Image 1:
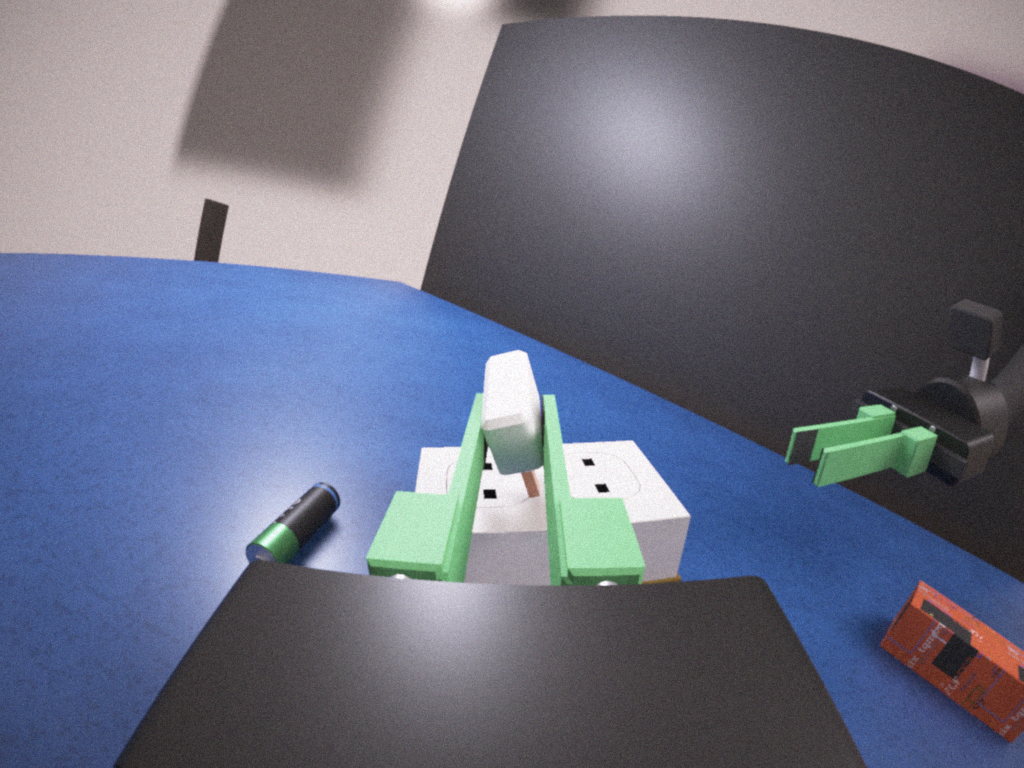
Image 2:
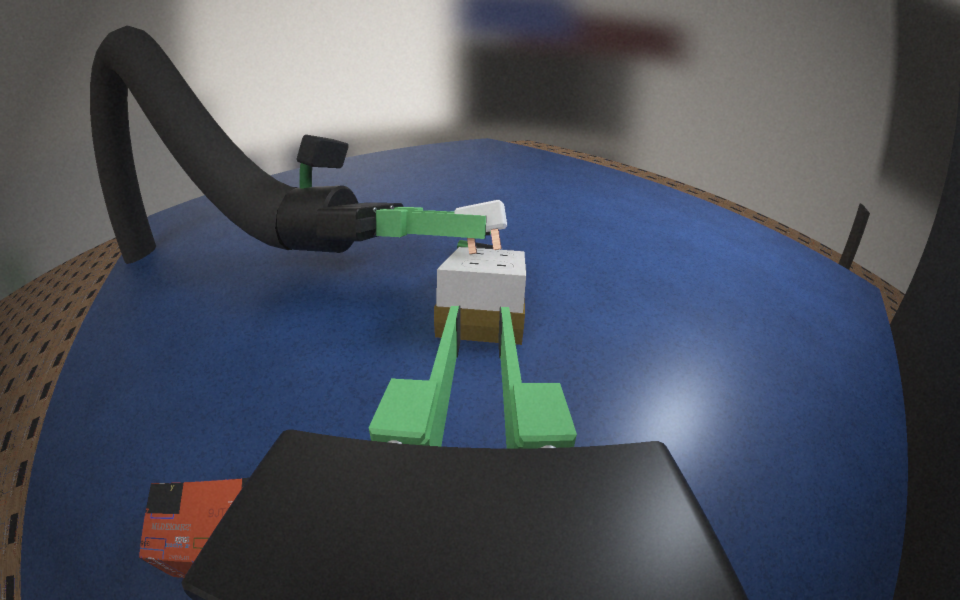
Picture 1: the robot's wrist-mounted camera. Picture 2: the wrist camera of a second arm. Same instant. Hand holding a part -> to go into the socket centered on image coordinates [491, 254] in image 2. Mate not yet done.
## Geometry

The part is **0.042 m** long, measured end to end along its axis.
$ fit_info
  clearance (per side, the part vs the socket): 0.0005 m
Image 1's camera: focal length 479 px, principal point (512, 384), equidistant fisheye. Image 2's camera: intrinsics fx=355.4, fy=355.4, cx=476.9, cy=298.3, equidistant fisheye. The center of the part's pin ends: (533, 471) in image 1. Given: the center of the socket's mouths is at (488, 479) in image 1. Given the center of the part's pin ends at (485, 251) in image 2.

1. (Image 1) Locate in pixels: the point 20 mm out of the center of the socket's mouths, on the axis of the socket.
(487, 433)
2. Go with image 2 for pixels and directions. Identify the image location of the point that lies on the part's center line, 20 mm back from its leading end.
(482, 229)
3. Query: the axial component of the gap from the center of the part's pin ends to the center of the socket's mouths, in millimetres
5 mm
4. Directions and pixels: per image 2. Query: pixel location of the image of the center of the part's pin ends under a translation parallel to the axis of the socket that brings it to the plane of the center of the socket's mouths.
(485, 257)
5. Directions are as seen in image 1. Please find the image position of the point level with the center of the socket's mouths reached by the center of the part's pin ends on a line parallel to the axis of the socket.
(533, 483)
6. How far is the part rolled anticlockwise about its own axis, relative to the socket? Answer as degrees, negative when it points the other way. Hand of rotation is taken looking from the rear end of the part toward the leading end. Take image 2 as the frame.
-8
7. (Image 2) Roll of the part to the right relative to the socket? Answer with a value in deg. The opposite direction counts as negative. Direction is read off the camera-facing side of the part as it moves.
-8
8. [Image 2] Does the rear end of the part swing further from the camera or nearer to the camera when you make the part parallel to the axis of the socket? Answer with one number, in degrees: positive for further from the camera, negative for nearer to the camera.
-18
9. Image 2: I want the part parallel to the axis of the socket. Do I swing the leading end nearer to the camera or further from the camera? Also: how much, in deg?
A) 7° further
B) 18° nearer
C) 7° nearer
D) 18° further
D
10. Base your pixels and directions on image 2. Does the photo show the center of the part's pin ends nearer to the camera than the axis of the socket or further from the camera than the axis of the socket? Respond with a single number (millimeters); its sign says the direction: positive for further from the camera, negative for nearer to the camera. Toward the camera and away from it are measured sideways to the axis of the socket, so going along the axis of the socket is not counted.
-17
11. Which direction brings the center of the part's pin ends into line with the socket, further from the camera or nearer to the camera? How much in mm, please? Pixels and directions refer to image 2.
Further, 17 mm
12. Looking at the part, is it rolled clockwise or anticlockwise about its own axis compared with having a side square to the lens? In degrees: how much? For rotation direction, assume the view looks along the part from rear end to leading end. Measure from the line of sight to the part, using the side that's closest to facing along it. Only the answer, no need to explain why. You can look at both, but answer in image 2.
Clockwise, 13°
